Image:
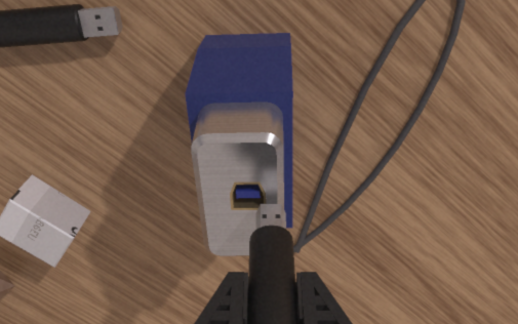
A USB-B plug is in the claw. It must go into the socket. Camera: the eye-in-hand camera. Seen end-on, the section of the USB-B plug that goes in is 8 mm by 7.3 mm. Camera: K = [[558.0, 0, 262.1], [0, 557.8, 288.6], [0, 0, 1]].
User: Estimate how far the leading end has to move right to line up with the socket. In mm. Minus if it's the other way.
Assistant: -6
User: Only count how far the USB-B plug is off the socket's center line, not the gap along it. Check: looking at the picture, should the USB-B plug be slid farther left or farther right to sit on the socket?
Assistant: Farther left
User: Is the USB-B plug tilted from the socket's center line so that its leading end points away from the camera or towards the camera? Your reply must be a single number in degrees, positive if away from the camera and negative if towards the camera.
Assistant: -1
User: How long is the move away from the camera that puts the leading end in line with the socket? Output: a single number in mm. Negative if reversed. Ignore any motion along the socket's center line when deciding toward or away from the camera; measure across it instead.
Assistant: -4
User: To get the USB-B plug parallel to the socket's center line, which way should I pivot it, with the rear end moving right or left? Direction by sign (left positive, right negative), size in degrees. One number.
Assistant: +1
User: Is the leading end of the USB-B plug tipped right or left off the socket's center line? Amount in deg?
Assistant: 1° left
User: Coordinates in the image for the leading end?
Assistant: (270,214)
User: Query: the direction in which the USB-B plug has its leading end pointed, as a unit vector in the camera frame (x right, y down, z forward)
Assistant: [0.00, -0.70, 0.72]
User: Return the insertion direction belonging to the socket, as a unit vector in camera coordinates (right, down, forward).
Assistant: [0.02, -0.69, 0.72]
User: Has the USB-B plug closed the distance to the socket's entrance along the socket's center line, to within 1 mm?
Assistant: No
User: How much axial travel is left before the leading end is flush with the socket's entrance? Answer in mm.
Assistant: 3 mm
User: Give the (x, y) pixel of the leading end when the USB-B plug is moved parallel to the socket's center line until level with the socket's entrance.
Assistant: (270,208)
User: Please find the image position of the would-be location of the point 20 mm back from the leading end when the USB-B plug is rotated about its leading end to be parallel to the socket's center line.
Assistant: (269,262)
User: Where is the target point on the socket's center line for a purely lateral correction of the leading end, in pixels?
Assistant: (247,202)
